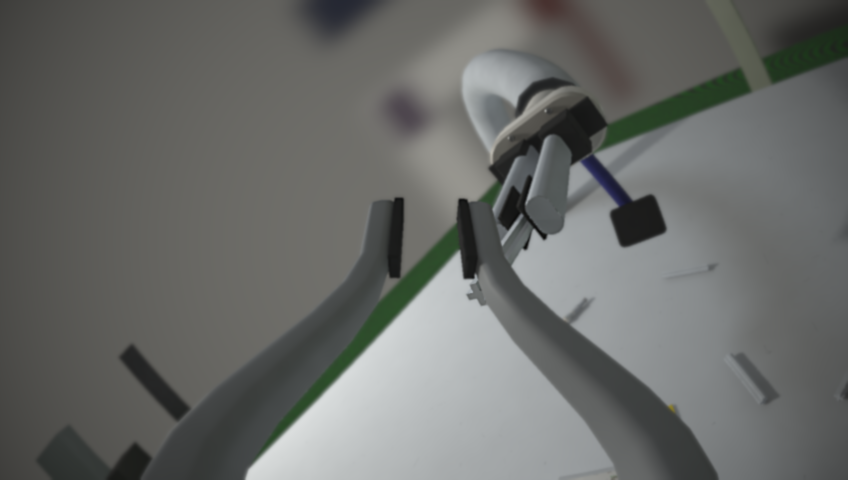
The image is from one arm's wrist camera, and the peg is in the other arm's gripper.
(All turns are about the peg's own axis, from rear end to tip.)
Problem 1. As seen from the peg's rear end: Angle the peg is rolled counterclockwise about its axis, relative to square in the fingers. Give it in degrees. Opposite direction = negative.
10

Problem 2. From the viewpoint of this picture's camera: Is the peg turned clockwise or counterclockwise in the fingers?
clockwise

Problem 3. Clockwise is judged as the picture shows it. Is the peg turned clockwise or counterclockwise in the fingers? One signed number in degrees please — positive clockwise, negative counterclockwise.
10
